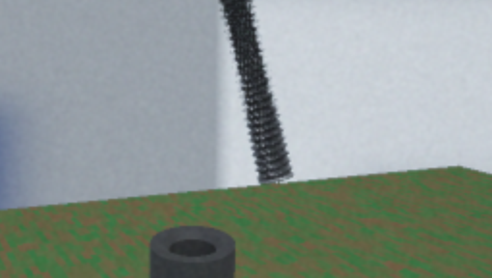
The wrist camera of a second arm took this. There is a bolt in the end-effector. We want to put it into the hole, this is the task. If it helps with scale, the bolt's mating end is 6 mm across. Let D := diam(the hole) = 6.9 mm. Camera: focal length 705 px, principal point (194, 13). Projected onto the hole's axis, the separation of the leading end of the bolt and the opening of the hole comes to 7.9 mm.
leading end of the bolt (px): (276, 179)
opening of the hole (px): (192, 243)
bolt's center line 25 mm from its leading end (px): (240, 20)
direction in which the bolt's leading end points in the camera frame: [0.22, 0.97, -0.08]
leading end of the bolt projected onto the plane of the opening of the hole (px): (275, 228)
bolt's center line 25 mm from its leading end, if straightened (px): (280, 17)

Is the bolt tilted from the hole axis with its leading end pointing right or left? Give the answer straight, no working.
right

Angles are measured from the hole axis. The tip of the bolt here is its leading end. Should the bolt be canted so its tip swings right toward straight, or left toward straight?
Left

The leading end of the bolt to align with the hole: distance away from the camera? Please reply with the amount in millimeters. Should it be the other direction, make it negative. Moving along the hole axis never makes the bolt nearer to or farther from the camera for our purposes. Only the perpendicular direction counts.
-6

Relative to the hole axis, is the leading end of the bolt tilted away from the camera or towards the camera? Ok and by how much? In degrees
towards, 10°

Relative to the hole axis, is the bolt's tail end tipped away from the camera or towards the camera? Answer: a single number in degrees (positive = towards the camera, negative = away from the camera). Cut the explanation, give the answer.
-10

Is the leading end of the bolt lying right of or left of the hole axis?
right

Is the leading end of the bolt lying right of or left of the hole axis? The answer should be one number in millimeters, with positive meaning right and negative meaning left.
12
